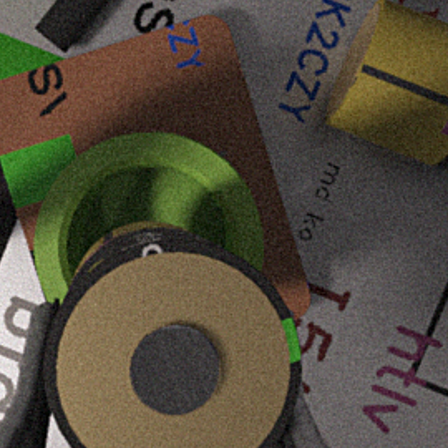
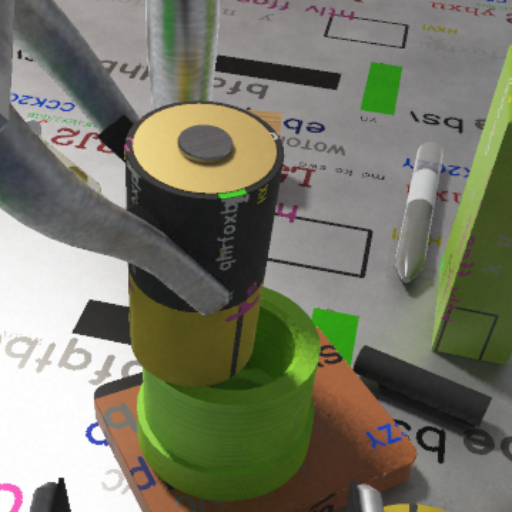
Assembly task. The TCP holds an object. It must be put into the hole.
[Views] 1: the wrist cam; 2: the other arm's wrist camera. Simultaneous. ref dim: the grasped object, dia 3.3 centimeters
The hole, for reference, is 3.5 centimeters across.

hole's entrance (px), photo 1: (148, 247)
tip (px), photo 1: (150, 300)
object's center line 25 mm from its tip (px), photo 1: (157, 320)
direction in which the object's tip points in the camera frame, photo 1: [-0.08, -0.03, 1.00]
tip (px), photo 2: (192, 338)
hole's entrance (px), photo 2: (231, 338)
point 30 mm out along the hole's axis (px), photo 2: (238, 249)
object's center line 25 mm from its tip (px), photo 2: (196, 271)
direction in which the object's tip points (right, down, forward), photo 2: [-0.07, 0.60, 0.80]
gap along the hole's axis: 1.6 mm
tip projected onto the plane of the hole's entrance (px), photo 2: (191, 342)
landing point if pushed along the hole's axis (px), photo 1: (151, 299)
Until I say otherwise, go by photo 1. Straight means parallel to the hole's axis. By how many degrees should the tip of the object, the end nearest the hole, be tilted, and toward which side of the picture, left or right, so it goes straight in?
6° to the right
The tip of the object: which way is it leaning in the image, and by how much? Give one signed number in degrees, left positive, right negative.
6°
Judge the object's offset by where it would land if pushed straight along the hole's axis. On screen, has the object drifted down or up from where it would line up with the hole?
Down
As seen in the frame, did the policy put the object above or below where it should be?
Below
